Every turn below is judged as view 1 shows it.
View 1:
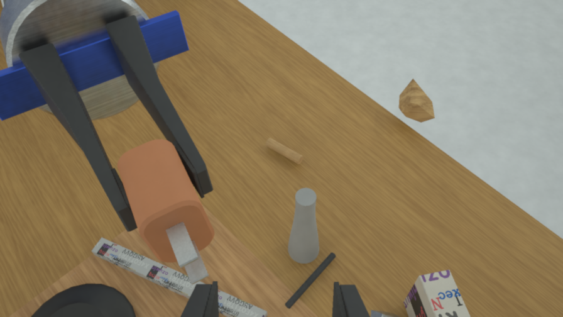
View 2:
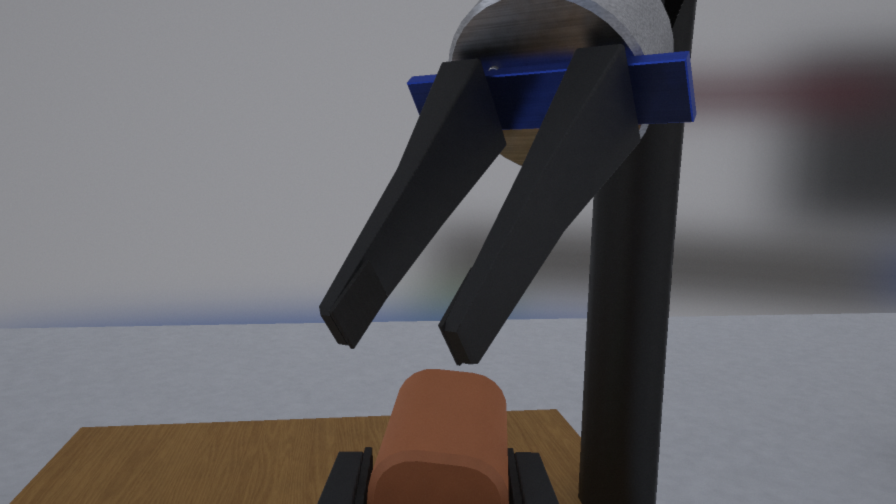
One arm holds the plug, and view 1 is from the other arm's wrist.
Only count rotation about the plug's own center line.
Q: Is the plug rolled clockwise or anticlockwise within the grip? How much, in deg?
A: 4° anticlockwise
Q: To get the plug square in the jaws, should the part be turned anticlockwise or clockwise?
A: clockwise
